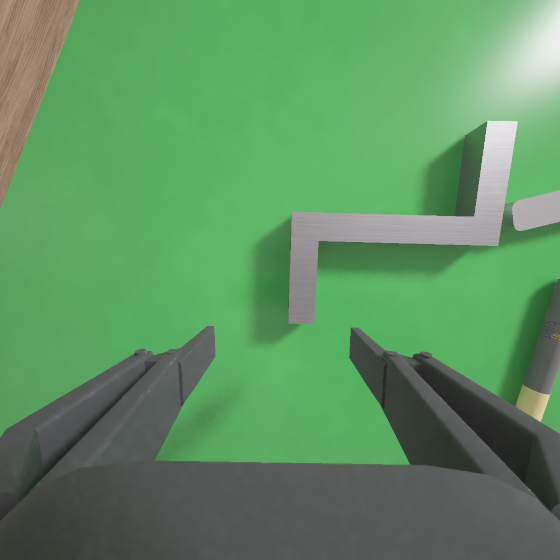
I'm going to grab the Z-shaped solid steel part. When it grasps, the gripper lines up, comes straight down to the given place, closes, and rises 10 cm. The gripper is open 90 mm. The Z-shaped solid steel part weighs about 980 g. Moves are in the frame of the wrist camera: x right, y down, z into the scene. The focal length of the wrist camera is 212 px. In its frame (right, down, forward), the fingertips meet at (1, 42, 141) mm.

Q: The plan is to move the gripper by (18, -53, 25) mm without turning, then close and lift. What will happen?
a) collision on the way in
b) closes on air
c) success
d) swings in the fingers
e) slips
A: b
